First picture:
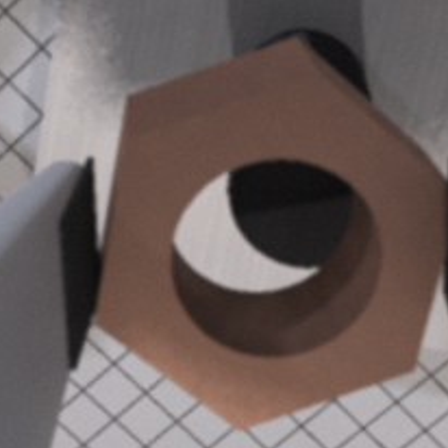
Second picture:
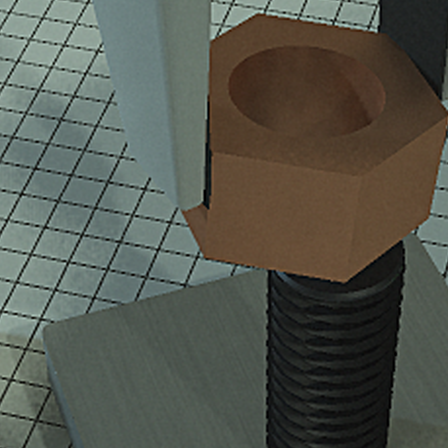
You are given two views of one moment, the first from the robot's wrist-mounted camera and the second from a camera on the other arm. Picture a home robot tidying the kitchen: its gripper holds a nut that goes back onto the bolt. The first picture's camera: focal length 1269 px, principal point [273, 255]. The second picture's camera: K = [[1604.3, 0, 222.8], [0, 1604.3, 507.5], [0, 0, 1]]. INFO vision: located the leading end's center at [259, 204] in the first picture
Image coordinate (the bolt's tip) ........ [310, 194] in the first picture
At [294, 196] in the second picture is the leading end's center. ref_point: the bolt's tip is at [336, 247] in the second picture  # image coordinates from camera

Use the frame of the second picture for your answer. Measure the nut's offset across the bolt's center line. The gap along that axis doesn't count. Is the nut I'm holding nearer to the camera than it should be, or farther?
It's nearer than it should be.
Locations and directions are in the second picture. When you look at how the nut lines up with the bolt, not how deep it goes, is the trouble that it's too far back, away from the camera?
No
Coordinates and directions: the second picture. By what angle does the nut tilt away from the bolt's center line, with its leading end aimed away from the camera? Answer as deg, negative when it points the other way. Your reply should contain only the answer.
-5
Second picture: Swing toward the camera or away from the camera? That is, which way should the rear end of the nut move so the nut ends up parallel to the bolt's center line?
toward
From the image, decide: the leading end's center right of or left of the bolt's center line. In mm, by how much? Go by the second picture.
left, 7.4 mm
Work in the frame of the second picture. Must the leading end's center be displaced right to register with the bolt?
yes
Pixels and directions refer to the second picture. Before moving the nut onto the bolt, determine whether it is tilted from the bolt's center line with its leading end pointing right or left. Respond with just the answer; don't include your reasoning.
left
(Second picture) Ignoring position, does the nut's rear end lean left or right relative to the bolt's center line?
right
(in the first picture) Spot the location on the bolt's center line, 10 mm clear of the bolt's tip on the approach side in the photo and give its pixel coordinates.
[312, 220]
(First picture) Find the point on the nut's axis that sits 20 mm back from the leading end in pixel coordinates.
[277, 260]
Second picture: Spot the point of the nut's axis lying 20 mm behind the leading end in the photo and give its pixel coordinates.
[306, 92]
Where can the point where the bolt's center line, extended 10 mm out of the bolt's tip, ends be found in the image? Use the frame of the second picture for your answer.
[339, 203]
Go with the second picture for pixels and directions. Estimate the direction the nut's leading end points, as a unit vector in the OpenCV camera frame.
[-0.06, 0.66, 0.75]
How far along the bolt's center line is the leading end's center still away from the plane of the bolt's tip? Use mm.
12.3 mm
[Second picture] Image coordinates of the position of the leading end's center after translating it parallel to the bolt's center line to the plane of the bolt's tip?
[292, 251]
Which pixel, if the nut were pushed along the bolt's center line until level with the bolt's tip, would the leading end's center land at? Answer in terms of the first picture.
[260, 173]
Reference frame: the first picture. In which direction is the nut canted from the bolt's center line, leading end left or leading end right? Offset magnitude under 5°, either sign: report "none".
left
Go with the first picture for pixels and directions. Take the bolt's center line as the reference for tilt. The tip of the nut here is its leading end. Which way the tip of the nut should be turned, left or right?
It should be turned to the right.
